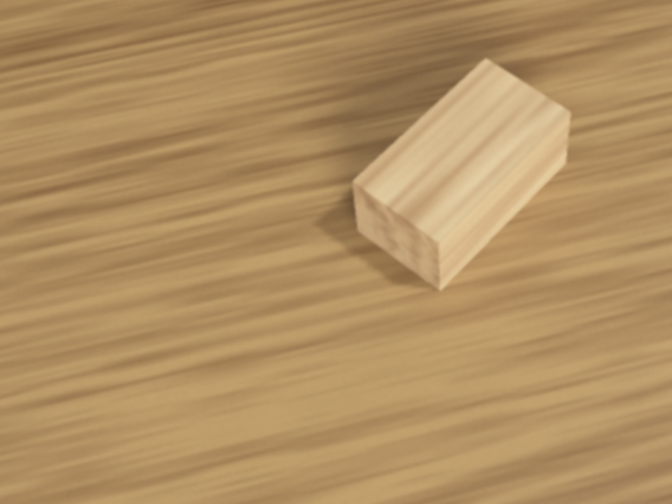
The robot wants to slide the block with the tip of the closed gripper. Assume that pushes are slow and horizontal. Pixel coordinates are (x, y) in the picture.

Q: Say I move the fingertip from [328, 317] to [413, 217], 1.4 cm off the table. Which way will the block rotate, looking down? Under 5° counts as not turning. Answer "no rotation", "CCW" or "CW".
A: no rotation
